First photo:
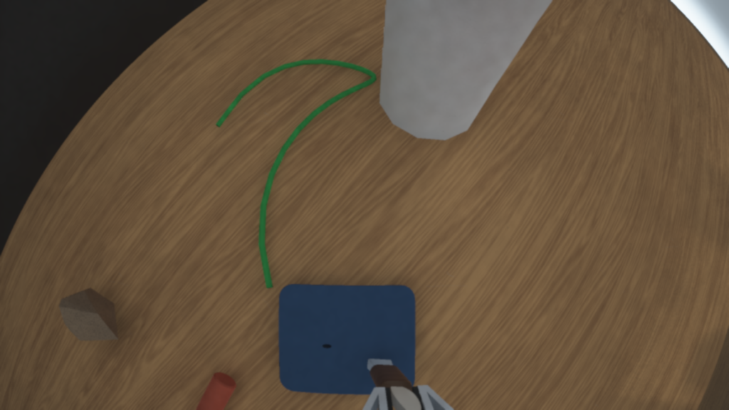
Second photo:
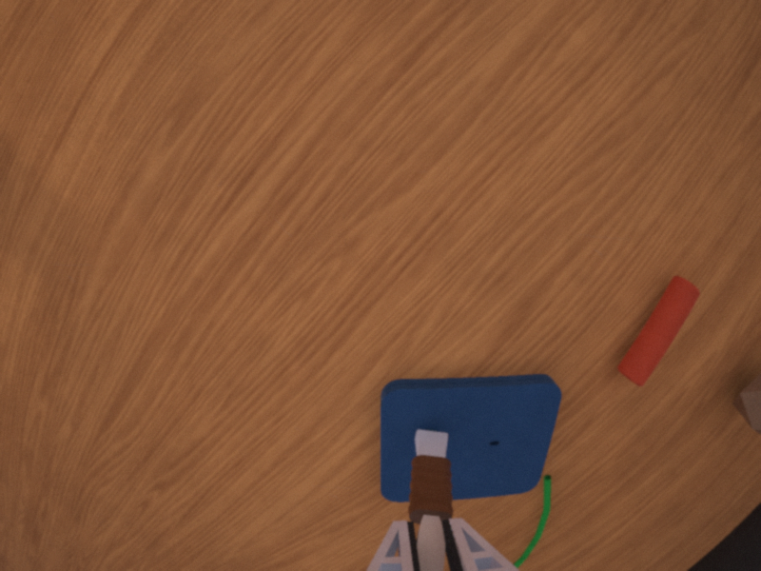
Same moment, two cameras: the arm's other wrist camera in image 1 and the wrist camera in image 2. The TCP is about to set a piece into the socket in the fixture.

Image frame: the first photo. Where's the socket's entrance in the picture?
x=326, y=346
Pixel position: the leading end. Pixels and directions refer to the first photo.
x=378, y=362
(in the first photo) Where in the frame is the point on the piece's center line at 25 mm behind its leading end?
x=385, y=373
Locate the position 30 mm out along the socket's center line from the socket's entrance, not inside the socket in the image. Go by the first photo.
x=319, y=357
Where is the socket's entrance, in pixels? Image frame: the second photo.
x=494, y=443
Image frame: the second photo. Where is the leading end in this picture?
x=431, y=430
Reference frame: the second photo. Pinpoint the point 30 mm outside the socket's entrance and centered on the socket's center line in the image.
x=511, y=487
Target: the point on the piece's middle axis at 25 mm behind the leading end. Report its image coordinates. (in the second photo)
x=431, y=468
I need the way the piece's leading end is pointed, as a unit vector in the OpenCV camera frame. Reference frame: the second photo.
[0.11, -0.27, 0.96]
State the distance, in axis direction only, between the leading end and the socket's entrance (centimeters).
0.04
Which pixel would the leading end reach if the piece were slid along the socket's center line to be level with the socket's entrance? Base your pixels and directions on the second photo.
x=431, y=429
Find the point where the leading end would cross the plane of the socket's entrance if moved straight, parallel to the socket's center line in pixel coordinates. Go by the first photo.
x=378, y=362
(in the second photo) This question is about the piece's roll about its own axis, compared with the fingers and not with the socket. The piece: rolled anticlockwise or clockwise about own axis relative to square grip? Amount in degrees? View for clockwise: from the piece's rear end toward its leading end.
Unclear from this view: somewhere between 15.0° clockwise and 13.0° anticlockwise. A closer look or another angle would help.
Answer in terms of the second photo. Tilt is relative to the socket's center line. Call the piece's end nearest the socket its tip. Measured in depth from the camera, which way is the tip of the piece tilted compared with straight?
Away from the camera
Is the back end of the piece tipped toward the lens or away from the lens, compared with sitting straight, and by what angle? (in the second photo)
Toward the lens, 2.1°
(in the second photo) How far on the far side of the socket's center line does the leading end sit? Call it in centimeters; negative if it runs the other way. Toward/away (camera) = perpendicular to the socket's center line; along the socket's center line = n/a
-1.90
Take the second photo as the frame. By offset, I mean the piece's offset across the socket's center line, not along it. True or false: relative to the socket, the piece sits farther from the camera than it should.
False
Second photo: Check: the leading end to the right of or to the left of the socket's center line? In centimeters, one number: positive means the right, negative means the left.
-2.54
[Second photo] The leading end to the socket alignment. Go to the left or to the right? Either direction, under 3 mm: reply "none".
right
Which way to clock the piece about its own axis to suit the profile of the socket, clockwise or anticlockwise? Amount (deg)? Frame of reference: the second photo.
Unclear from this view: probably between 18.0° clockwise and 10.0° anticlockwise. A closer look or another angle would help.
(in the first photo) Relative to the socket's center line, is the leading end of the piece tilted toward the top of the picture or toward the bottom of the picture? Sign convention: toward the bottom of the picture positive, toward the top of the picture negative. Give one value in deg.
0.0
